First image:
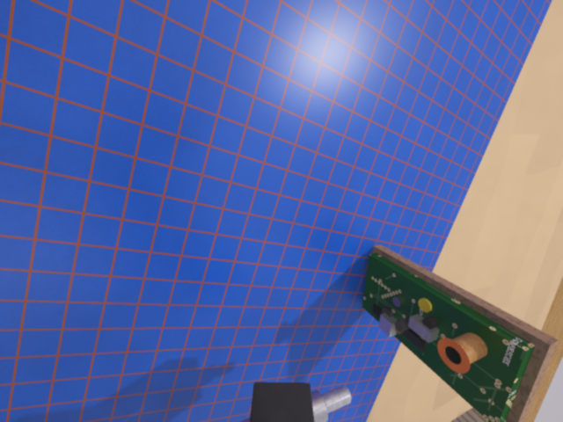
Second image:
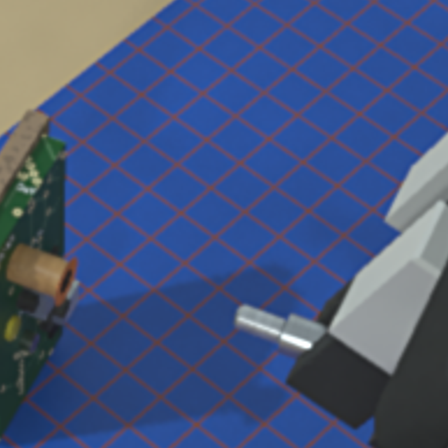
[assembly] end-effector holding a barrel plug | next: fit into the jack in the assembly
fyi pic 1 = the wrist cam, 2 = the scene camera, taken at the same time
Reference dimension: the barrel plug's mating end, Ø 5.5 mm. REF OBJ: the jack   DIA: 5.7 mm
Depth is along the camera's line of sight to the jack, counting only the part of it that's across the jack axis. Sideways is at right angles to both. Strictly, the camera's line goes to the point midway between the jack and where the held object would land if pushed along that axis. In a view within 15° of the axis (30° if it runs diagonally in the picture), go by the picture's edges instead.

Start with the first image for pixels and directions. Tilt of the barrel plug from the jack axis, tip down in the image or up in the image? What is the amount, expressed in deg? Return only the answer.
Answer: Down, 1°
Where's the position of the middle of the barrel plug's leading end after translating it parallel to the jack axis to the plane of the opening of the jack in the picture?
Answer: (414, 362)
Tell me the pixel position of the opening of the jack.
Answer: (452, 355)
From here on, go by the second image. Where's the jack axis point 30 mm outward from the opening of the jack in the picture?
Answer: (196, 331)
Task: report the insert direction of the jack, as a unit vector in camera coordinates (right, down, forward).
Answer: [-0.89, -0.34, 0.31]
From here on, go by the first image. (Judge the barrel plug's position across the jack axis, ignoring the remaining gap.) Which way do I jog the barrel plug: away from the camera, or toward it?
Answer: toward
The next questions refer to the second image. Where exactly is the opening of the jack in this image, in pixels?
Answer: (66, 281)
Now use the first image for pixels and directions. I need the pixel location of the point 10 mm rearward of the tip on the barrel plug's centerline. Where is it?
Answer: (323, 403)
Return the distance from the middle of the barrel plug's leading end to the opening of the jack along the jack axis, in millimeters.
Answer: 33 mm
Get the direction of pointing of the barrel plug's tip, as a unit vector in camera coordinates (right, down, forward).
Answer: [0.93, -0.13, 0.34]
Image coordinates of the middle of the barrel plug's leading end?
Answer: (348, 393)
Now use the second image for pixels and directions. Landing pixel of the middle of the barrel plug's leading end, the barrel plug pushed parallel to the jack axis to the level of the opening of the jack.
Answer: (97, 262)
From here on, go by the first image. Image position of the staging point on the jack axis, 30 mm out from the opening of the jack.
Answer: (387, 387)
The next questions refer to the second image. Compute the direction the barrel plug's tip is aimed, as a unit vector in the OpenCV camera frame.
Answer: [-0.90, -0.34, 0.26]
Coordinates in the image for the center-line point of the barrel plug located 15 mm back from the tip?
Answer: (302, 339)
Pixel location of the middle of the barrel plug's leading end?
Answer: (236, 315)
